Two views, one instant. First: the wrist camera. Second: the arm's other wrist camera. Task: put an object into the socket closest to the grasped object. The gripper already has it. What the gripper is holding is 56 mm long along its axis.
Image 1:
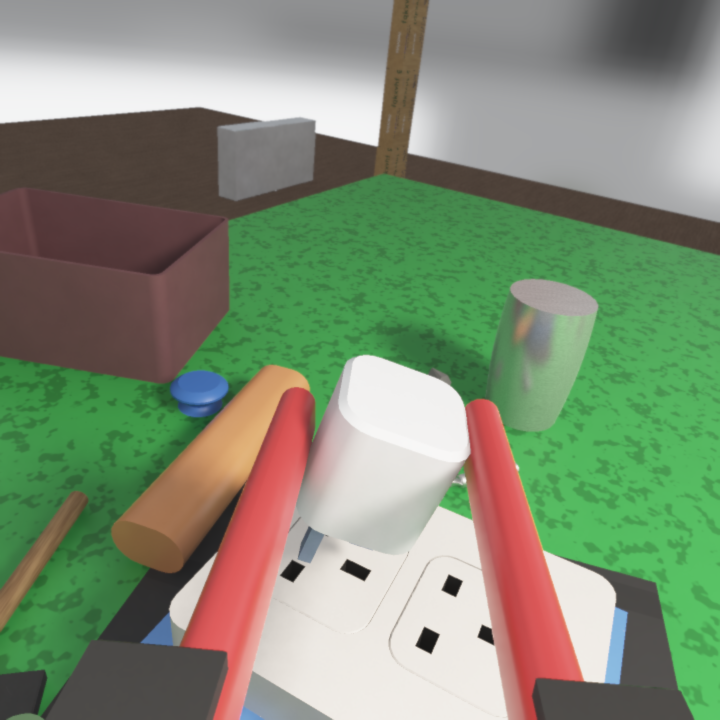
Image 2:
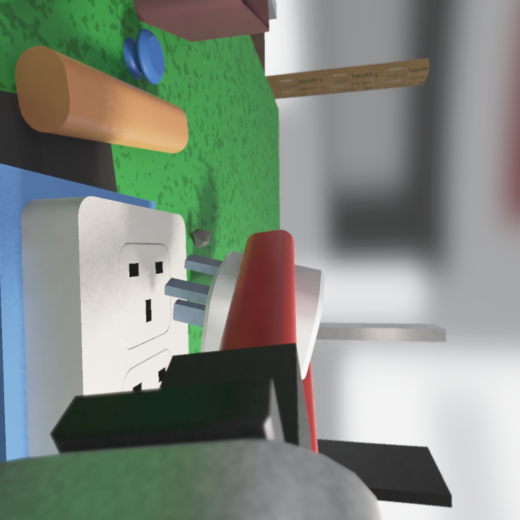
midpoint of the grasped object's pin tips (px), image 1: [338, 535]
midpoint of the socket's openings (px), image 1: [335, 560]
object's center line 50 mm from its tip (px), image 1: [399, 416]
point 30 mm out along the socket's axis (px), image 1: [343, 492]
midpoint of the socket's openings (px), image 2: [148, 292]
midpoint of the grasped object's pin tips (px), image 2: [175, 293]
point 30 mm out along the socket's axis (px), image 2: [219, 291]
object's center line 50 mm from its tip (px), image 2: [299, 321]
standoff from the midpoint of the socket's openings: 12.3 mm
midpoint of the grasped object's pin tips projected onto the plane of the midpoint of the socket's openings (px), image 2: [147, 293]
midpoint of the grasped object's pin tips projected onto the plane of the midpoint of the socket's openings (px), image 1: [335, 562]

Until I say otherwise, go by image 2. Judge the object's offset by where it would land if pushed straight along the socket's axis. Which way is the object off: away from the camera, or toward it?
toward

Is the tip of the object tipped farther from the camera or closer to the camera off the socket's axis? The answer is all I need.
closer

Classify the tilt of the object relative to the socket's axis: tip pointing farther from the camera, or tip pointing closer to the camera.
closer

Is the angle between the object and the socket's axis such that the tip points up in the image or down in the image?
up

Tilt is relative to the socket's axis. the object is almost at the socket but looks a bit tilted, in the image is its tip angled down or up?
its tip is angled up.

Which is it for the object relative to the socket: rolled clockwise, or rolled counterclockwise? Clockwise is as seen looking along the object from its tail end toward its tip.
counterclockwise

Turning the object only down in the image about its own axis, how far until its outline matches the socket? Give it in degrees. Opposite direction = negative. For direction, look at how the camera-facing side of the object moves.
-22.8
